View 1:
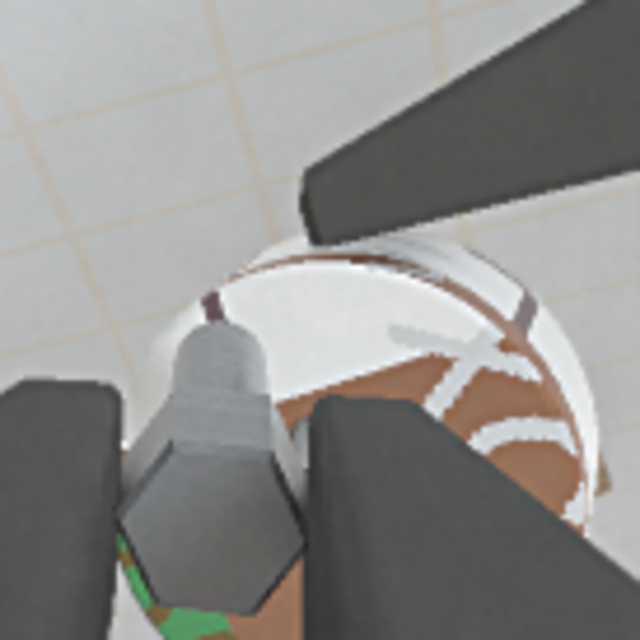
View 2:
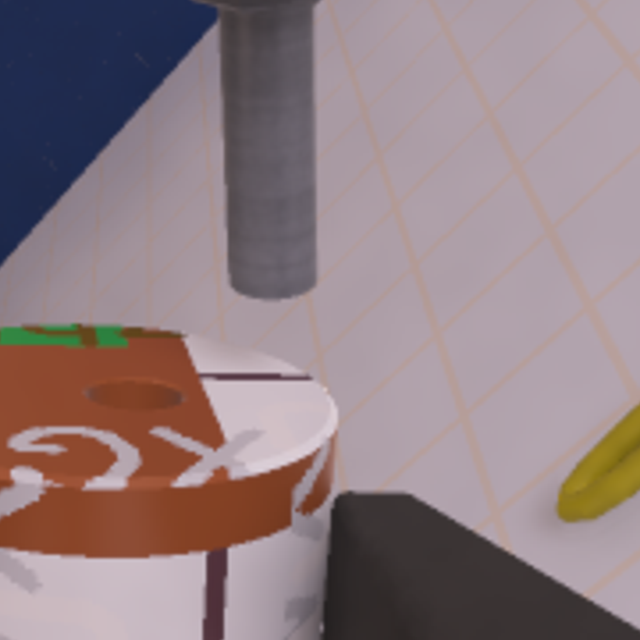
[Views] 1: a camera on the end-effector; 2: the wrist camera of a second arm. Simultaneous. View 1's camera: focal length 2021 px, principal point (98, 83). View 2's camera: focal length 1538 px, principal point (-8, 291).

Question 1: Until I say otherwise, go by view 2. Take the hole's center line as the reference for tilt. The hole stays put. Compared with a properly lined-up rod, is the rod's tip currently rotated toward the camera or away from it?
The tip is rotated 12° away from the camera.
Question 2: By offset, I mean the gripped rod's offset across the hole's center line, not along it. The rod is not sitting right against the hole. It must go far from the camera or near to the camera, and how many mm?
Near to the camera, by 4.5 mm.
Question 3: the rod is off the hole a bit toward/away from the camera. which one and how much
away, 4.5 mm
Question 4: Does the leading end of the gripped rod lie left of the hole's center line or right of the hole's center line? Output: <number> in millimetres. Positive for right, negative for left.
10.3
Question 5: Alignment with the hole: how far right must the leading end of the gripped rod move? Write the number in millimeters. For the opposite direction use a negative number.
-10.3
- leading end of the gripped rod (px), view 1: (220, 366)
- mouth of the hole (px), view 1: (328, 461)
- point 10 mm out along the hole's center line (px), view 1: (304, 497)
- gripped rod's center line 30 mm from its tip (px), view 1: (214, 499)
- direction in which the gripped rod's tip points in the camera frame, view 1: [0.07, -0.13, 0.99]
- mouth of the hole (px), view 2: (135, 393)
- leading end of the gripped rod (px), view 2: (273, 280)
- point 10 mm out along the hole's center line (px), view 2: (139, 270)
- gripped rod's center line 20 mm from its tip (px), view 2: (266, 36)
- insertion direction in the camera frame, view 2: [-0.01, 0.97, 0.26]
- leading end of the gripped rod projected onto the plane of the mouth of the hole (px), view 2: (266, 382)
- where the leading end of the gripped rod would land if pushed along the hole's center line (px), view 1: (245, 342)
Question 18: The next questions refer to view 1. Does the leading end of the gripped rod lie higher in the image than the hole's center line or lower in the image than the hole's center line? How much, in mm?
higher, 9.1 mm
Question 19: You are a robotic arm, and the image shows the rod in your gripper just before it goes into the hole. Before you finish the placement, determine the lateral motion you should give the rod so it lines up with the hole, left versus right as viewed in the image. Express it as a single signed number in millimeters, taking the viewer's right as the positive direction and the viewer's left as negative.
+6.7 mm
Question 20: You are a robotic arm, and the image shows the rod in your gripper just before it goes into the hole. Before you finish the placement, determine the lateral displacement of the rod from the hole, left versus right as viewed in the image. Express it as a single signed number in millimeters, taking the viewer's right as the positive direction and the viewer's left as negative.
-6.7 mm
